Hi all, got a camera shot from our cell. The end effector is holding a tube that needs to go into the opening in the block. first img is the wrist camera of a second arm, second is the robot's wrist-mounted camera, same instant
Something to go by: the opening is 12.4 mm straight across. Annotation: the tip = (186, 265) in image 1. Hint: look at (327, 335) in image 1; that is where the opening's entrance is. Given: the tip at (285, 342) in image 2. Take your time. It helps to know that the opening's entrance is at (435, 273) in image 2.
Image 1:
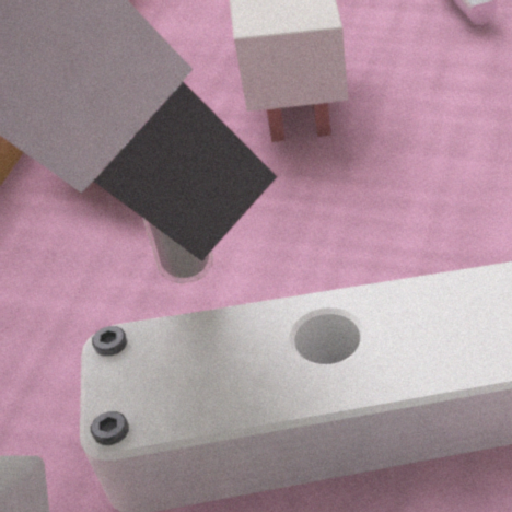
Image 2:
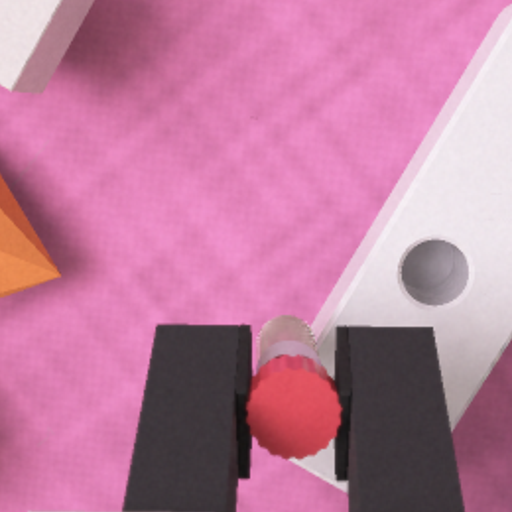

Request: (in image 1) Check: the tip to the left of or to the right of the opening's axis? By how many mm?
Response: 23 mm left

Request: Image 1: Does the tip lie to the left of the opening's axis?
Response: yes

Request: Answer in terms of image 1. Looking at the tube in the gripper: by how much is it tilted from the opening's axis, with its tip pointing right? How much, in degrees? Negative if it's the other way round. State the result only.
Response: -1

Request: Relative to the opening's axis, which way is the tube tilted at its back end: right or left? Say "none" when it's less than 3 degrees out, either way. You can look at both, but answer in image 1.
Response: none

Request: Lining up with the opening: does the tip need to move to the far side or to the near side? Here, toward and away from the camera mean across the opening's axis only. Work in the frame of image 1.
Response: near side
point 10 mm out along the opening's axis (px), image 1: (322, 299)
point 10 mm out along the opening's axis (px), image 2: (443, 283)
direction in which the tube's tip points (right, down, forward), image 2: [0.02, -0.15, 0.99]
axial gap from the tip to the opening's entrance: 6 mm
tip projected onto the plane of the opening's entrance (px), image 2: (286, 334)
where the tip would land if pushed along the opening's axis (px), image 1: (192, 287)
